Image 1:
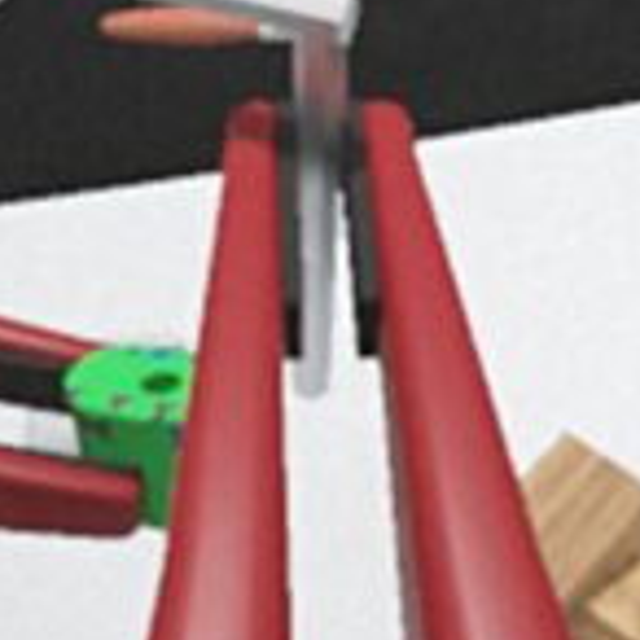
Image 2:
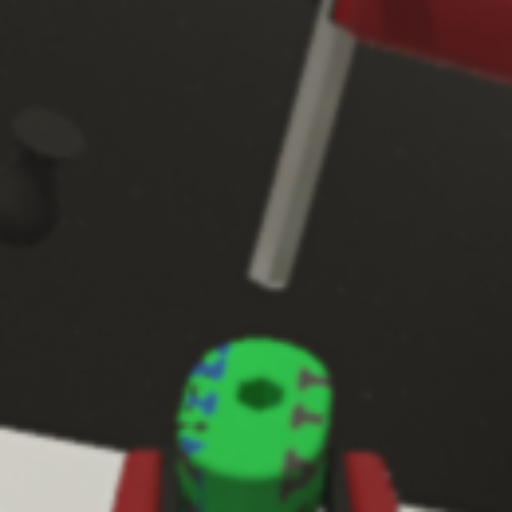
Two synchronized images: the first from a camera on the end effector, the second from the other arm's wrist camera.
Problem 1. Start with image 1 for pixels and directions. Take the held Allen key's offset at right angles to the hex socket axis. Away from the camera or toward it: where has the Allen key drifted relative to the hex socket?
Toward it
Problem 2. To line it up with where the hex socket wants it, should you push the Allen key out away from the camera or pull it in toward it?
Push out
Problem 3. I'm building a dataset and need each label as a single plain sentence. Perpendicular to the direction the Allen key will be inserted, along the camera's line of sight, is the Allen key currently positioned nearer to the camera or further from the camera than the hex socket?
It is positioned nearer to the camera.
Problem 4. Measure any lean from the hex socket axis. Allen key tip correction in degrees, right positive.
5
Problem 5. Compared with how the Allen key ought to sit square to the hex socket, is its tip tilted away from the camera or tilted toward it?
Away from the camera
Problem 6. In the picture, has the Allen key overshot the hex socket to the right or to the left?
It has overshot to the right.
